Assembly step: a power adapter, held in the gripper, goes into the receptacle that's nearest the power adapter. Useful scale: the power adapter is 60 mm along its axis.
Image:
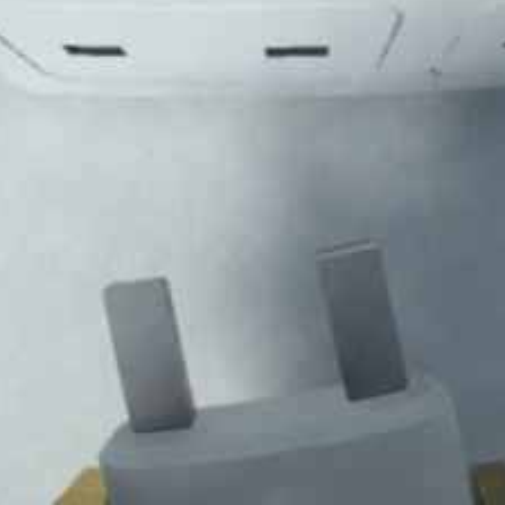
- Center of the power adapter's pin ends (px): [239, 266]
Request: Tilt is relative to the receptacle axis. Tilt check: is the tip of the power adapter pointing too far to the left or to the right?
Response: left
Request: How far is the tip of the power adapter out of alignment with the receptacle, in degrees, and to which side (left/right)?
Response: 10.8 degrees, left
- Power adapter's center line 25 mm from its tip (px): [286, 480]
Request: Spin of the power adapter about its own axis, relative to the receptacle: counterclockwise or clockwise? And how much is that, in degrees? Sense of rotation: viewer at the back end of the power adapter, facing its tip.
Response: Counterclockwise, 0.3 degrees
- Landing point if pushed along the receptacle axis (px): [239, 55]
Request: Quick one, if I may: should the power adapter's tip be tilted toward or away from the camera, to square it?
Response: Away
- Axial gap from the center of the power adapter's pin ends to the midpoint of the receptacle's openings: 23.0 mm
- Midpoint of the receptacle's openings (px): [194, 52]
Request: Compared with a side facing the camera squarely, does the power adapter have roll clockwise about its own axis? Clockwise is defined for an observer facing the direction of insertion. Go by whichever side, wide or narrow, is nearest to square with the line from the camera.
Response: No
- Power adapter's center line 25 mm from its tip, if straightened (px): [241, 491]
